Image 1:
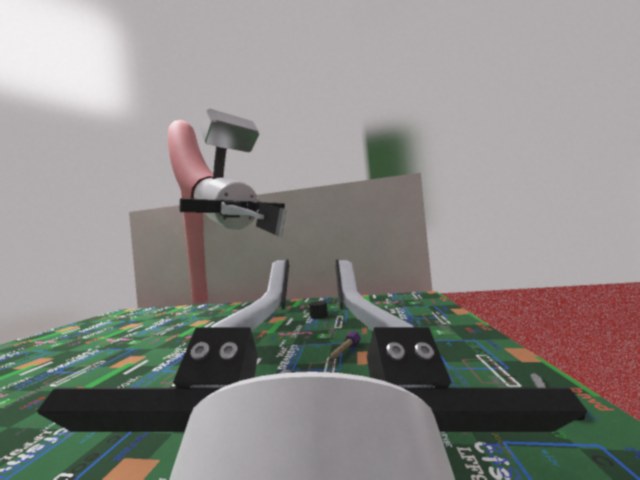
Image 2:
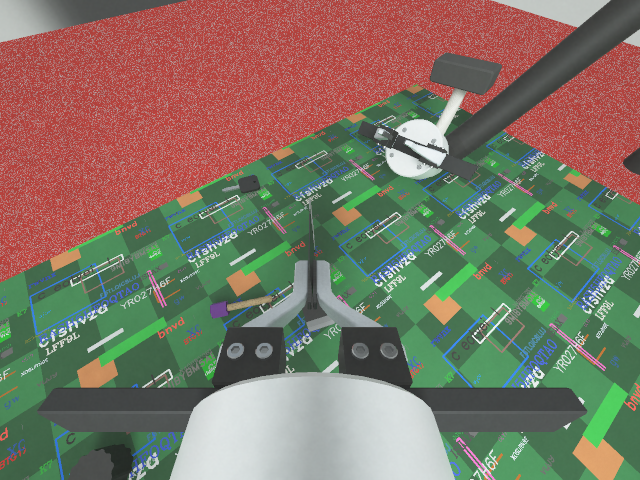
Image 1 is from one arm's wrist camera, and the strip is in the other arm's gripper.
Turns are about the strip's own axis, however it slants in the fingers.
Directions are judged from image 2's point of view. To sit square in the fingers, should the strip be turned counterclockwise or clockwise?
clockwise
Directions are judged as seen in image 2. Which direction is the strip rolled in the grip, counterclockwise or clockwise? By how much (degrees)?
counterclockwise, 5°
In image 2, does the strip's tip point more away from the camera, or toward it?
away
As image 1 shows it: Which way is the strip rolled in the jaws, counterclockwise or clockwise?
clockwise
